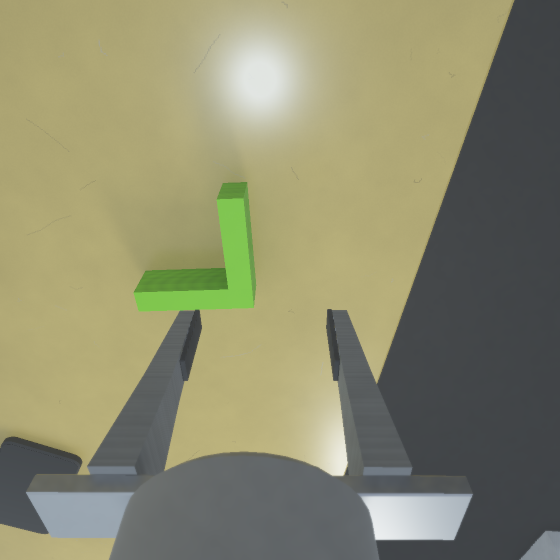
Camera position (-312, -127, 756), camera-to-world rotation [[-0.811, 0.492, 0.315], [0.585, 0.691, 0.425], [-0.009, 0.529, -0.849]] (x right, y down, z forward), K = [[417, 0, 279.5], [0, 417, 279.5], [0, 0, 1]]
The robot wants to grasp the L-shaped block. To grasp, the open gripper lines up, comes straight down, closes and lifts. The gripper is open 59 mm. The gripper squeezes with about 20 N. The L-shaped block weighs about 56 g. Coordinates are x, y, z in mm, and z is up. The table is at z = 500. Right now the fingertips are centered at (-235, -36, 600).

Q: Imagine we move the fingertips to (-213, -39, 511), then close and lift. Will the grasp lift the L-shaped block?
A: Yes.
